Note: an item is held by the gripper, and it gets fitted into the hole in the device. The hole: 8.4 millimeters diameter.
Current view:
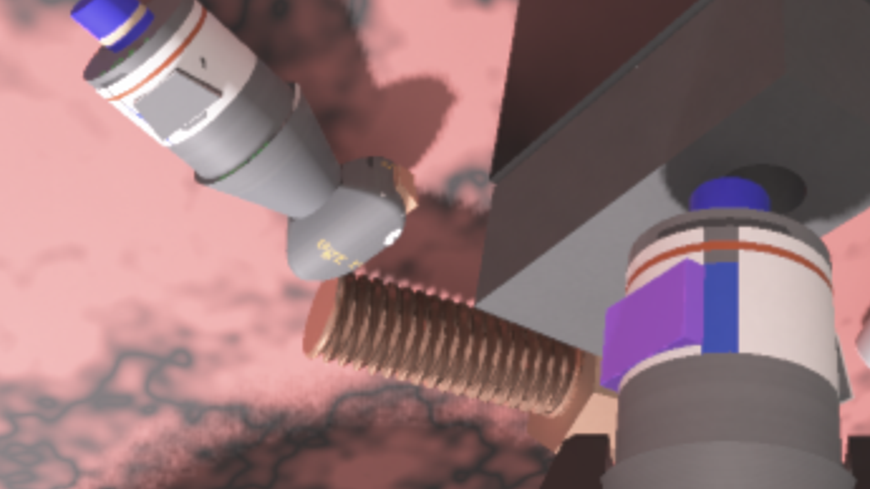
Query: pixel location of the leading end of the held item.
[729, 200]

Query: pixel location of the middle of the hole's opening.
[761, 191]

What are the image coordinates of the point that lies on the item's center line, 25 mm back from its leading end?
[728, 456]

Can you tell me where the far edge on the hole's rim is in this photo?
[761, 218]

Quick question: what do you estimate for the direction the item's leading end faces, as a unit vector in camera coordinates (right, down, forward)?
[0.01, -0.79, 0.61]

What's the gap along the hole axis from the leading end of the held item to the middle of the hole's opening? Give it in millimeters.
1.2 mm

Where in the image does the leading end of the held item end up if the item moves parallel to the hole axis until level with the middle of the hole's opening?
[729, 190]

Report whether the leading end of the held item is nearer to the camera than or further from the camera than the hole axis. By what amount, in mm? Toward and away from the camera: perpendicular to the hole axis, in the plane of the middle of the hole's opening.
nearer, 0.3 mm
